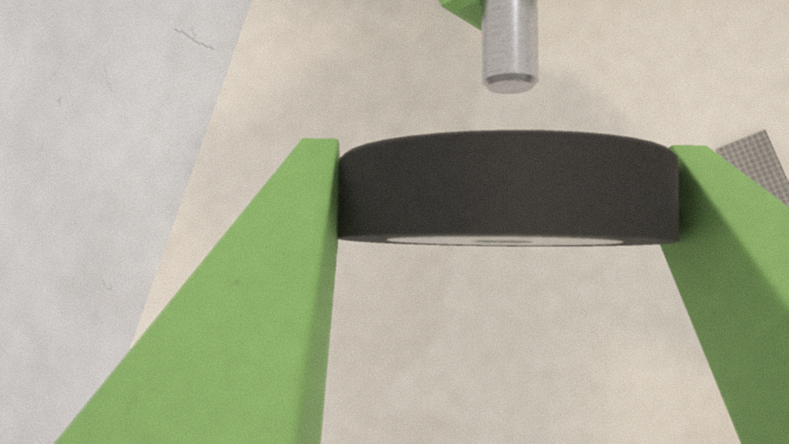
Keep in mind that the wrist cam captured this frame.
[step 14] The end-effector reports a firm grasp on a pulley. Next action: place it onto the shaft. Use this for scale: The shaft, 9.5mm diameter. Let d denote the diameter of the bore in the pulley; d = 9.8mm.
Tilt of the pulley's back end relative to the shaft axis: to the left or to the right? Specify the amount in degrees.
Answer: Left, 1°
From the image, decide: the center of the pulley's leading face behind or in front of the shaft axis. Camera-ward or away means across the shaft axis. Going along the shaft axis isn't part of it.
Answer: In front
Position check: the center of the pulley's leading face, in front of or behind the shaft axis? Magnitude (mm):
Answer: In front, 3.2 mm
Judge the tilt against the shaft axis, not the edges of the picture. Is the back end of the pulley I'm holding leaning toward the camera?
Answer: No.
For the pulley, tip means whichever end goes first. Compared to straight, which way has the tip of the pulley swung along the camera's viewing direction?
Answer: Toward the camera
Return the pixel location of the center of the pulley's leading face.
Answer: (502, 160)
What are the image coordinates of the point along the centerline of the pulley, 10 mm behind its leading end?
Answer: (502, 222)
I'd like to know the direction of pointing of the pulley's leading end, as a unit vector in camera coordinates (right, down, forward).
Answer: [0.02, -1.00, 0.07]
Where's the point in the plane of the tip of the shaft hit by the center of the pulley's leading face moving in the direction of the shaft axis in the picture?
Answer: (502, 81)
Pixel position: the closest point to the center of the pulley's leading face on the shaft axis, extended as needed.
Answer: (510, 164)
